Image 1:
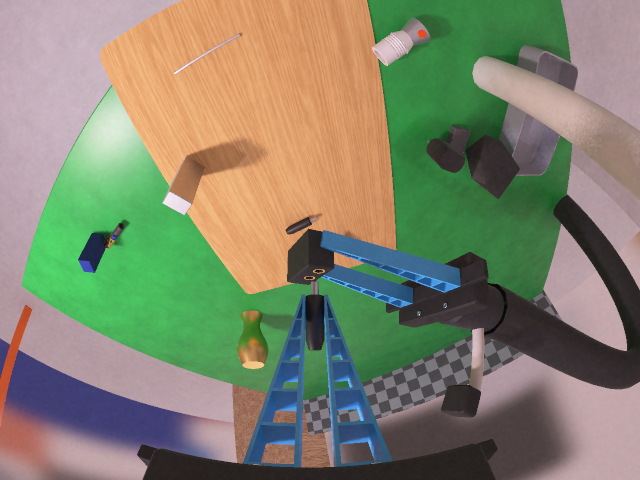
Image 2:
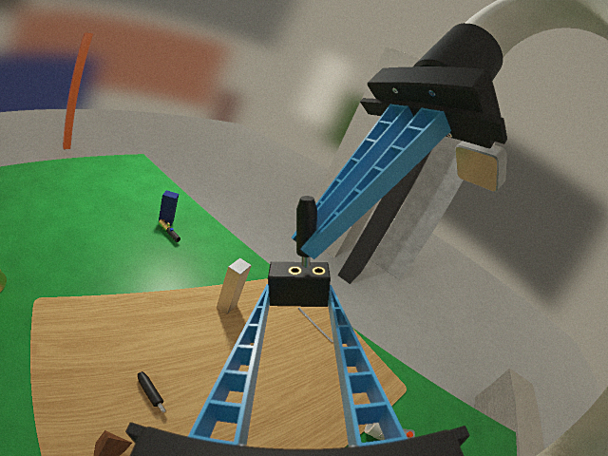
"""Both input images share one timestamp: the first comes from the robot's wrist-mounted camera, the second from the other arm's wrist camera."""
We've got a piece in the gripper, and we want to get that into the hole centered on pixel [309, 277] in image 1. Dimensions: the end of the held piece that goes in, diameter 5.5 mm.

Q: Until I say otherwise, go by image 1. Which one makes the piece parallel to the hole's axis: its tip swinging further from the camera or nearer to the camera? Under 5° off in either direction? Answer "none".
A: none
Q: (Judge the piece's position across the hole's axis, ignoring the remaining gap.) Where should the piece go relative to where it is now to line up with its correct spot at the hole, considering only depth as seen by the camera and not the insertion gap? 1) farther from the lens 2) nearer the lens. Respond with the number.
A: 1
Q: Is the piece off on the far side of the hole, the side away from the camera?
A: No
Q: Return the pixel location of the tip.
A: [314, 281]
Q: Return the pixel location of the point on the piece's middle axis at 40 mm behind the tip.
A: [314, 338]
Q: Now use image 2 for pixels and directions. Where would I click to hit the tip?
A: [305, 266]
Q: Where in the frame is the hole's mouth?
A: [295, 270]
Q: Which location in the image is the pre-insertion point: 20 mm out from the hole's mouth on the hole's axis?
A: [295, 245]
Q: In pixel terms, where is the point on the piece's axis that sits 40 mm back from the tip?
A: [306, 210]
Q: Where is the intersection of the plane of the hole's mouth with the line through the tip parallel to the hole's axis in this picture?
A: [305, 271]
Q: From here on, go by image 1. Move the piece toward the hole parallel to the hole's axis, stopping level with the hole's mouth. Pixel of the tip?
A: [314, 275]
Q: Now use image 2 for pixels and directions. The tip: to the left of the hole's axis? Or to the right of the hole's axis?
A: Right
